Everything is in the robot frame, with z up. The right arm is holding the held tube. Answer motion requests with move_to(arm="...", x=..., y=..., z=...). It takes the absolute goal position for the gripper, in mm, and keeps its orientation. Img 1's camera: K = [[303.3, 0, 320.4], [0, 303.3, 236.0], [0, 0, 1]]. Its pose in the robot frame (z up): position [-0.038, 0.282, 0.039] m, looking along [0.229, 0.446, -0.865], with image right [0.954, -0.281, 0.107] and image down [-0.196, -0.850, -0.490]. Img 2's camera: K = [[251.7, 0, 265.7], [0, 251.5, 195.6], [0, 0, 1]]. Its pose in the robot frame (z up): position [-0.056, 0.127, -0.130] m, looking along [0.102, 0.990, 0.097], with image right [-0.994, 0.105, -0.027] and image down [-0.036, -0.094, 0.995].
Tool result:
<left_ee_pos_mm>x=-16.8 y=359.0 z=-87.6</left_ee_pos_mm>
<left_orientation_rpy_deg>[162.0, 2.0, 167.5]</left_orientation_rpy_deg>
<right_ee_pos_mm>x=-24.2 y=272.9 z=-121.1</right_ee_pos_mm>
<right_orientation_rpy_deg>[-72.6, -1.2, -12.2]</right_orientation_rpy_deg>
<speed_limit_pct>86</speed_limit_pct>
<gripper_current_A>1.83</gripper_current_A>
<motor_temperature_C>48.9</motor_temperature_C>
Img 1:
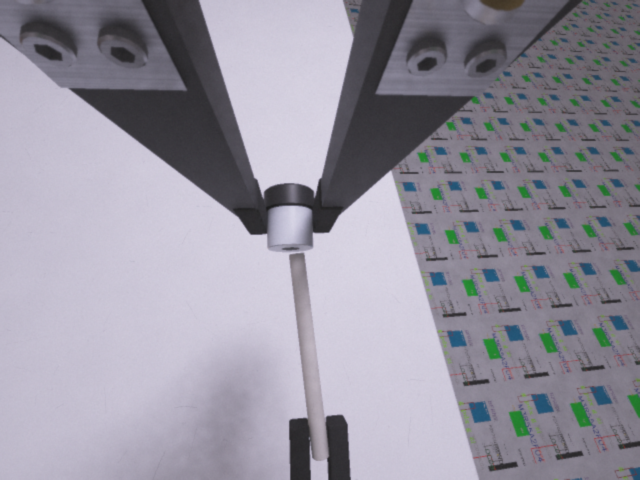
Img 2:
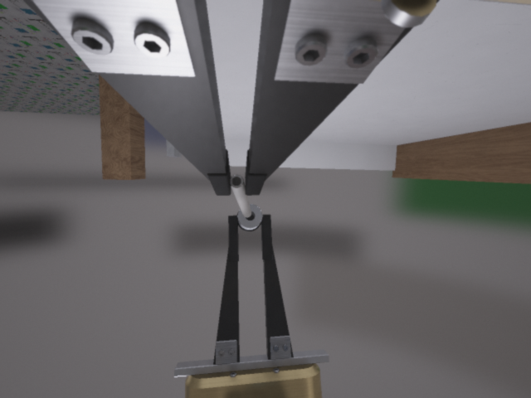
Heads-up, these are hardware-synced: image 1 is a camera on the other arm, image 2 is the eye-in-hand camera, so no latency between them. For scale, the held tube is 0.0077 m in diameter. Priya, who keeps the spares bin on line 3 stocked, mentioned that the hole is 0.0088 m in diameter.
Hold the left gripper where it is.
move_to(arm="left", x=-16.8, y=359.0, z=-87.6)
